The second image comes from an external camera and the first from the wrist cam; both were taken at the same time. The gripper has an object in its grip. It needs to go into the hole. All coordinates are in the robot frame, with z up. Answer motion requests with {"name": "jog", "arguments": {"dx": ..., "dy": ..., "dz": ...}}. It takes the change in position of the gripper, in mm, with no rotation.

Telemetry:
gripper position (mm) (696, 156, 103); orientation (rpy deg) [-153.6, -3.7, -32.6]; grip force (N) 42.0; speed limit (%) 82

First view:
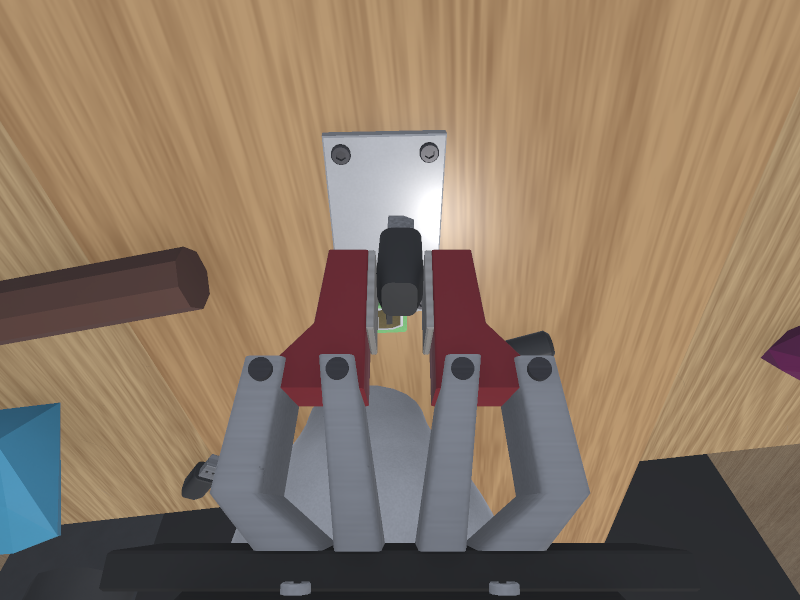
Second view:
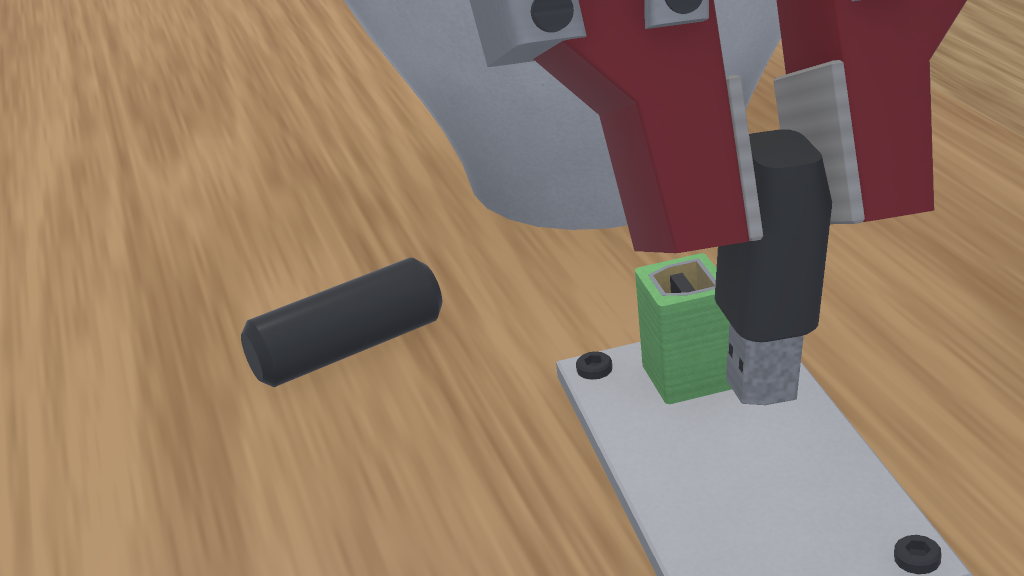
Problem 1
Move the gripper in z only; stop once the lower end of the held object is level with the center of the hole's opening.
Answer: {"name": "jog", "arguments": {"dx": 0, "dy": 0, "dz": -6}}
